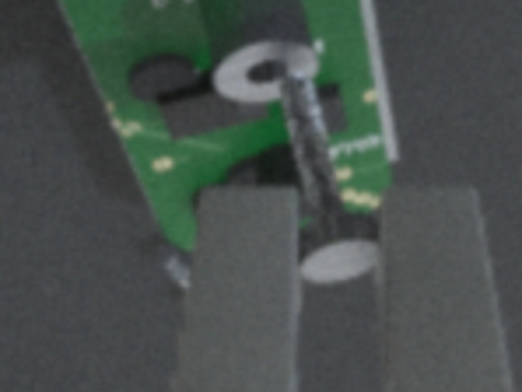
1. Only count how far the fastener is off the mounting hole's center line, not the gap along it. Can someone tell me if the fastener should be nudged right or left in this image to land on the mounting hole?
It should be nudged left.

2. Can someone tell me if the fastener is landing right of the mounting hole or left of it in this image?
It's landing right of it.
